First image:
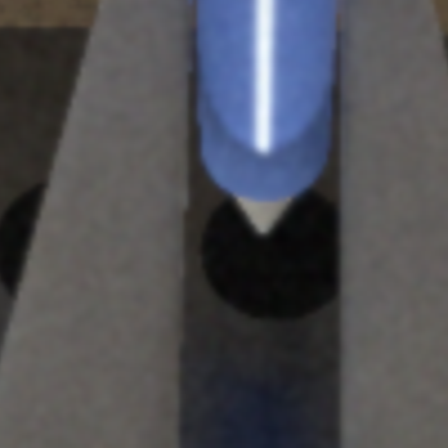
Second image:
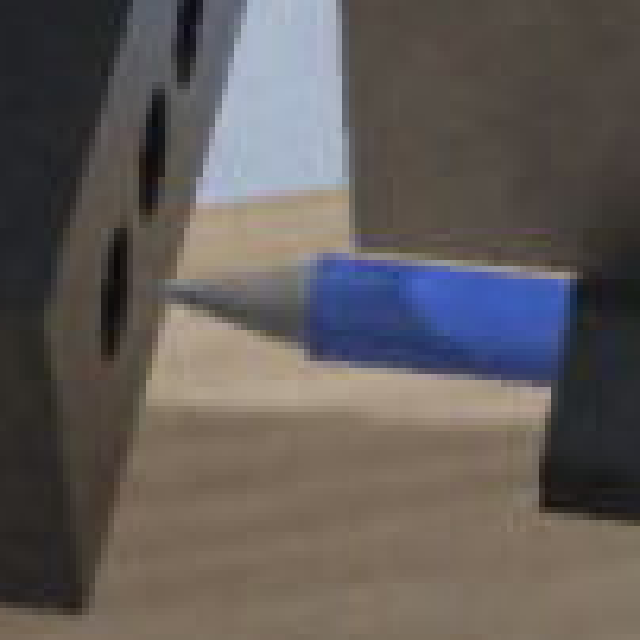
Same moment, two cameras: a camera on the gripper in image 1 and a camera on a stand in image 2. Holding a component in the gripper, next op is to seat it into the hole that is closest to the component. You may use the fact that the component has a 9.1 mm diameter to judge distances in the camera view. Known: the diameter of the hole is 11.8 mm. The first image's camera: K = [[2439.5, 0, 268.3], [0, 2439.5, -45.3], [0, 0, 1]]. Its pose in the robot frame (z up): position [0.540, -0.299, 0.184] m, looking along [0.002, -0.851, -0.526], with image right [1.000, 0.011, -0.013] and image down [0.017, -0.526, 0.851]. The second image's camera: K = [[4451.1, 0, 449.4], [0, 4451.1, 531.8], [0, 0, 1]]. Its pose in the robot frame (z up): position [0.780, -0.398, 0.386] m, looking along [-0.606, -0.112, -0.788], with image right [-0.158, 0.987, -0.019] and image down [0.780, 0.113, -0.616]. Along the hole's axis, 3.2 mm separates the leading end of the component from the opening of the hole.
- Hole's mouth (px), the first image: (277, 249)
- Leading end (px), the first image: (263, 227)
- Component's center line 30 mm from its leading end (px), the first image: (266, 28)
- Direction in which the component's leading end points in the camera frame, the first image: [-0.01, 0.53, 0.85]
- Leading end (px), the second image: (156, 290)
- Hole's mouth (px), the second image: (115, 292)
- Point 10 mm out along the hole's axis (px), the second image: (232, 305)
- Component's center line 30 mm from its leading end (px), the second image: (508, 328)
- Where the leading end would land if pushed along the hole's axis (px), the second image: (118, 285)
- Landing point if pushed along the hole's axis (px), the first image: (263, 245)

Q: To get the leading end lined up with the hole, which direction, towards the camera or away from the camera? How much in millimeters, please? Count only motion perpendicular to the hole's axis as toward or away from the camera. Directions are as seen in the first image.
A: Towards, 0.3 mm

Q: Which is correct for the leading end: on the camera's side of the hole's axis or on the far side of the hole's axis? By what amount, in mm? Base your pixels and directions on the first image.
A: Far side, 0.3 mm

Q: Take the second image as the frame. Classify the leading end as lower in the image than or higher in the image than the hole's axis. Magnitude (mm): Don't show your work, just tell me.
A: Higher, 0.6 mm
